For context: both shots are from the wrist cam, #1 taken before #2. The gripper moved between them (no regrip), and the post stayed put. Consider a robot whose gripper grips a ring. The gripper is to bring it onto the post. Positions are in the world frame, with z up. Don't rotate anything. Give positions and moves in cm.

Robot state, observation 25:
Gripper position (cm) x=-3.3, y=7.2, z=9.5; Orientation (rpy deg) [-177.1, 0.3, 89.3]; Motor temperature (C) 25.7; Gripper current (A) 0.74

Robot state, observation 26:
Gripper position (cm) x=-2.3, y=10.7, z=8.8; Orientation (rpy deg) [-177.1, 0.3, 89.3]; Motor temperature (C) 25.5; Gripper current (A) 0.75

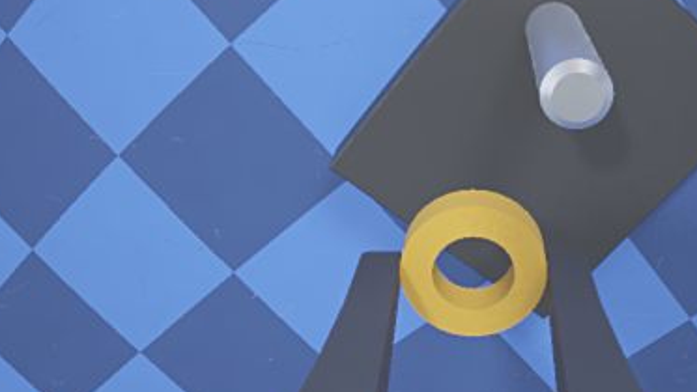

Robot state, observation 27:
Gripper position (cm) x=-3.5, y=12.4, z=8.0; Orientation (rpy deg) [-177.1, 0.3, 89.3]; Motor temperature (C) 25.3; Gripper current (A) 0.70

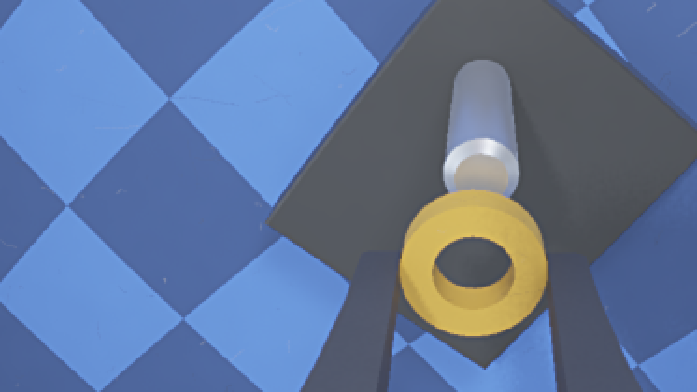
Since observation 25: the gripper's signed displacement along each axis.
x=-0.2, y=5.2, z=-1.5

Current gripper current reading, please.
0.70 A

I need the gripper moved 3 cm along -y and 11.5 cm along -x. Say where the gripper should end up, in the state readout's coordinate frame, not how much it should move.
x=-15.0, y=9.4, z=8.0
